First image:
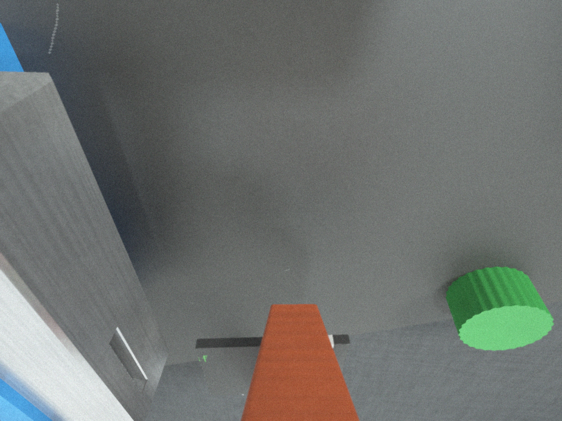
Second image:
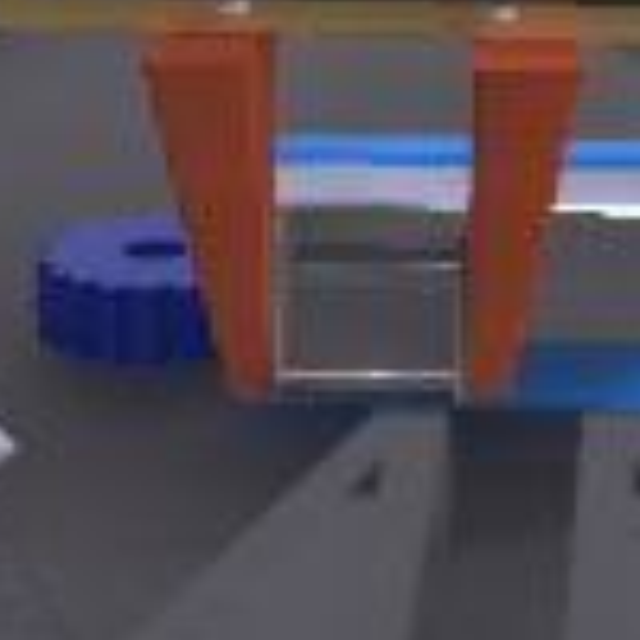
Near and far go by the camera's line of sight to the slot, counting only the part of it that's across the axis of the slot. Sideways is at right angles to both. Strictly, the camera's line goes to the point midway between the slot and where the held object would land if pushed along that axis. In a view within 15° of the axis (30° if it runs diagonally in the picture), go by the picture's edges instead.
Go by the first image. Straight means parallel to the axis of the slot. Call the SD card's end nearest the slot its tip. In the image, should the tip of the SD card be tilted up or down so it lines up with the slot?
up
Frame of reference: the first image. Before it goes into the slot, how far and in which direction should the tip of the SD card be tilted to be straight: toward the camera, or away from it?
3° away from the camera
